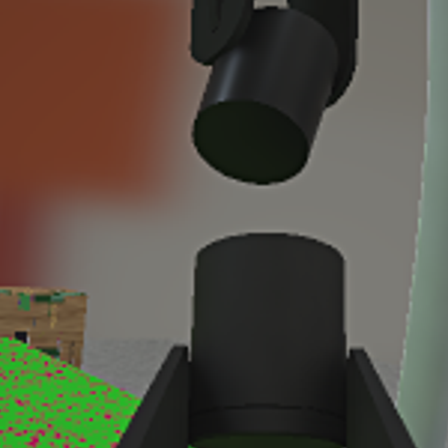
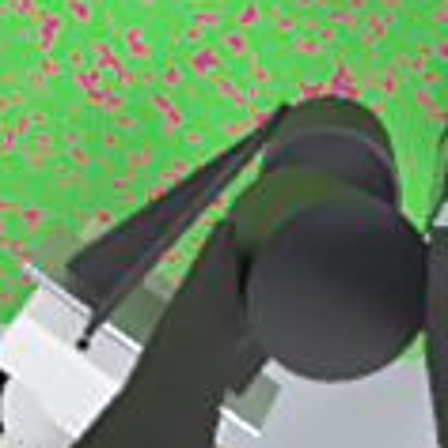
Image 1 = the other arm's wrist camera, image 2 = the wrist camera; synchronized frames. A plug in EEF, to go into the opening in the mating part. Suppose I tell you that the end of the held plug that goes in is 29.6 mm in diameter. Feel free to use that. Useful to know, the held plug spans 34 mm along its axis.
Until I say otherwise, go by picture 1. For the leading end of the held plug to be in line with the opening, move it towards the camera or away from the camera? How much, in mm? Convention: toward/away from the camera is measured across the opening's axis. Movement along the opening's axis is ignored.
away, 4 mm
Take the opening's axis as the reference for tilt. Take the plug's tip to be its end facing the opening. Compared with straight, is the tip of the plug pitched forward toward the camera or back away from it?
The tip is pitched forward toward the camera.
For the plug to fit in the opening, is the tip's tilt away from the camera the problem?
No
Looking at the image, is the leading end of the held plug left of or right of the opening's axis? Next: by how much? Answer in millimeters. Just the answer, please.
left, 5 mm
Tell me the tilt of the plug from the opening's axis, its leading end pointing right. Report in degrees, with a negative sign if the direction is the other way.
-11
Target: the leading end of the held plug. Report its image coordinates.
(249, 144)
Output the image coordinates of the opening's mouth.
(269, 263)
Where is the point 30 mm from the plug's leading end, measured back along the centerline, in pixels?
(276, 64)
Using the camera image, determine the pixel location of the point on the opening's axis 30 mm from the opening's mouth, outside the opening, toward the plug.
(272, 147)
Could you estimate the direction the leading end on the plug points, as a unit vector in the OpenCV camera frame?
[-0.18, 0.86, -0.48]
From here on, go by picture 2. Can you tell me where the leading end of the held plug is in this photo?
(292, 237)
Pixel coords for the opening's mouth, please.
(327, 199)
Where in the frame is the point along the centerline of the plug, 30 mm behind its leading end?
(336, 284)
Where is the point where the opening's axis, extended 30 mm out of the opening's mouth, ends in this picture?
(325, 242)
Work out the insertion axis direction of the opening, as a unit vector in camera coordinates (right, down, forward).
[-0.01, -0.31, 0.95]
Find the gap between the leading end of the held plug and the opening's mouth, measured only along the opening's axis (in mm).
29 mm
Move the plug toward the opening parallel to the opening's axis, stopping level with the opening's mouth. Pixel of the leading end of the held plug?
(298, 197)
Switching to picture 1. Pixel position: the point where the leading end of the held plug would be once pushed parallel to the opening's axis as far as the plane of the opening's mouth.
(246, 257)
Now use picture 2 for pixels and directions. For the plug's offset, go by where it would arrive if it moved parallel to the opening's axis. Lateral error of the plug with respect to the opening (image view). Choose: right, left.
Left
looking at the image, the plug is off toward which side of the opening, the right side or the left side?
the left side
